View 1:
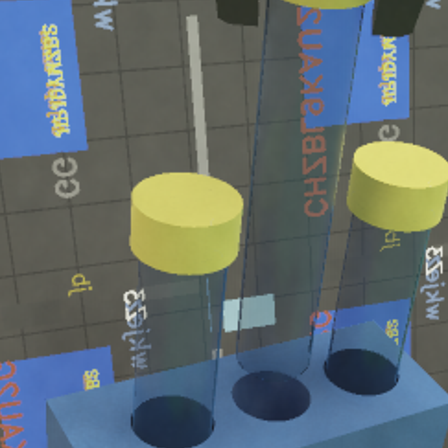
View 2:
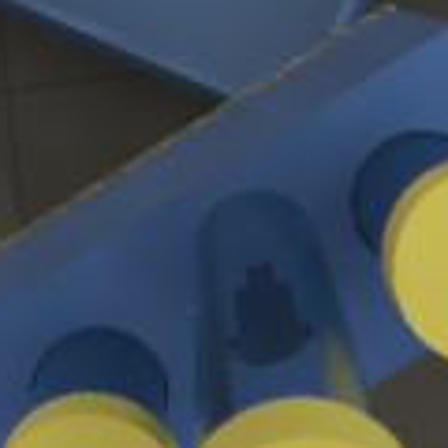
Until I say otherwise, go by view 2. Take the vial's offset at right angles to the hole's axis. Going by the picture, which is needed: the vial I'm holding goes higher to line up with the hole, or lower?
lower
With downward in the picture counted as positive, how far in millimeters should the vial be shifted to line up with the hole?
+6.2 mm
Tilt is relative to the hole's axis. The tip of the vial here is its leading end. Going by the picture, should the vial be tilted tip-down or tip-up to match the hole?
tip-down
